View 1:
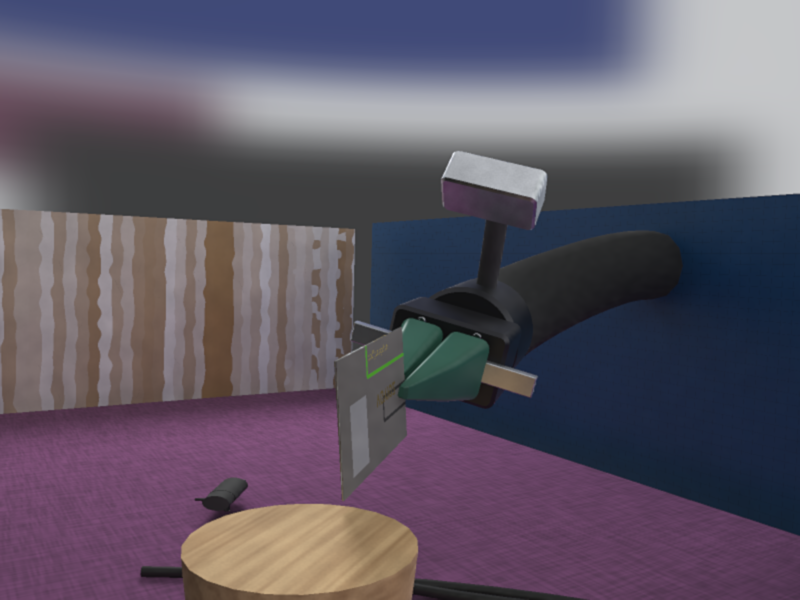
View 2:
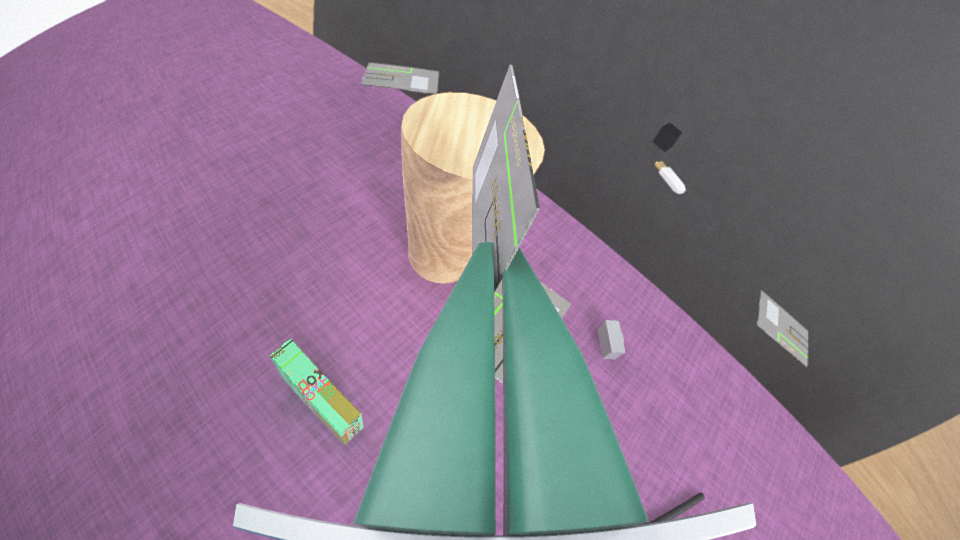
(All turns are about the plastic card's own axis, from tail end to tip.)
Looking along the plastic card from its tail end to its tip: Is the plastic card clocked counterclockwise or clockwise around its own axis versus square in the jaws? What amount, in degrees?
16° clockwise
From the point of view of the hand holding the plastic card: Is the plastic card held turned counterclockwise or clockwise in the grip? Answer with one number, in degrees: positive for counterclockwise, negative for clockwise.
-16
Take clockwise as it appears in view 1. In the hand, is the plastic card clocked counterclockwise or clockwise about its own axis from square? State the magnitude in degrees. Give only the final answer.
16° counterclockwise
